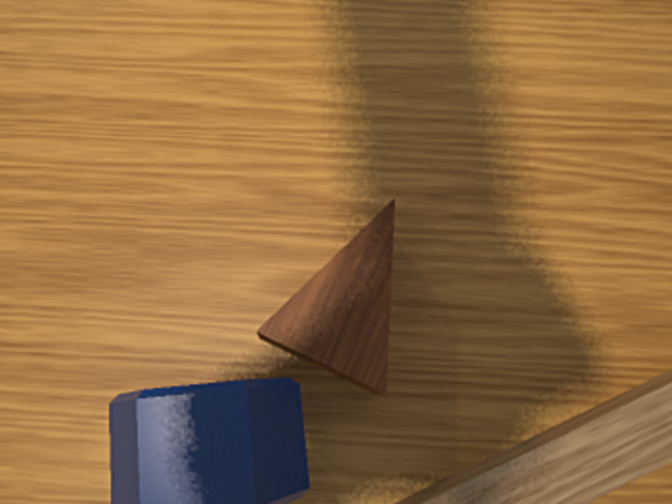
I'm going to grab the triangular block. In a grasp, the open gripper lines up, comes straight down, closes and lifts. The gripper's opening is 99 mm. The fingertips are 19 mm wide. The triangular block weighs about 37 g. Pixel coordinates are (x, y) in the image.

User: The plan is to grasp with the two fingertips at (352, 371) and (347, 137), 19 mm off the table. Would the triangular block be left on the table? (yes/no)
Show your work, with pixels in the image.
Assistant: Way in: a finger hits the triangular block at (378, 373).
Answer: yes
